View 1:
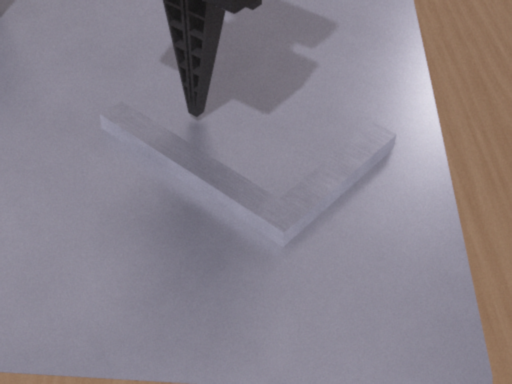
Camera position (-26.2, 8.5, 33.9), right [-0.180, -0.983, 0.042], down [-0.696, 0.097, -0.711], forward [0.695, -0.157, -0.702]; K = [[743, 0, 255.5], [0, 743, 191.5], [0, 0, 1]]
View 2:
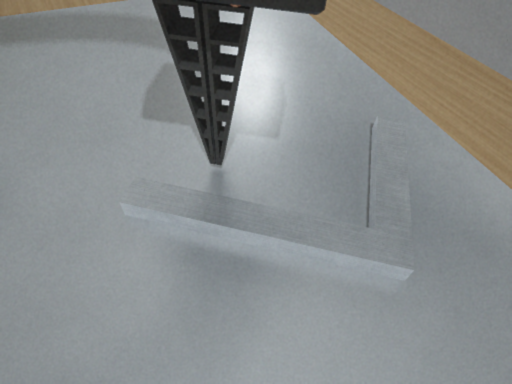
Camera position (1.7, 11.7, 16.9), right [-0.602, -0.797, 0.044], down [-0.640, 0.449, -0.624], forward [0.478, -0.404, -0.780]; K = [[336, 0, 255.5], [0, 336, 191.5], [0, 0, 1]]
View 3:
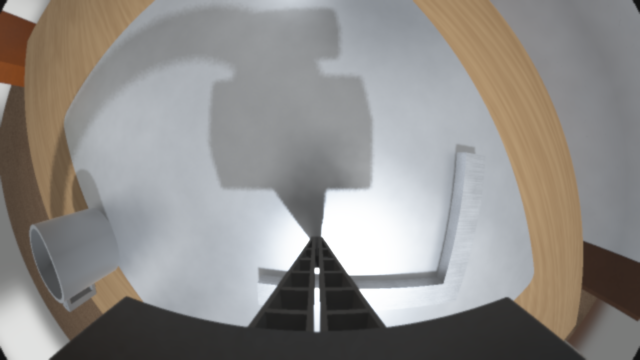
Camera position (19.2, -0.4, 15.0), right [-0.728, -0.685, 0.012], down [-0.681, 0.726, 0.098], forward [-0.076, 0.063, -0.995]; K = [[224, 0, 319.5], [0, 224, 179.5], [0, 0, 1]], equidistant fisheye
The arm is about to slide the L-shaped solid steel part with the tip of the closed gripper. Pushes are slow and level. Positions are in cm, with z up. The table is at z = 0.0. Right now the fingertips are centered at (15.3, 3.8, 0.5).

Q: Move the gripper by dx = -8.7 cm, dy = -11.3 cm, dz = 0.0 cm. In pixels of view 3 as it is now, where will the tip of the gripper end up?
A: (488, 203)

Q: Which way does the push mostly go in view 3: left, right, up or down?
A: right

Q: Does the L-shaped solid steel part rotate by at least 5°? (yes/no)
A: yes
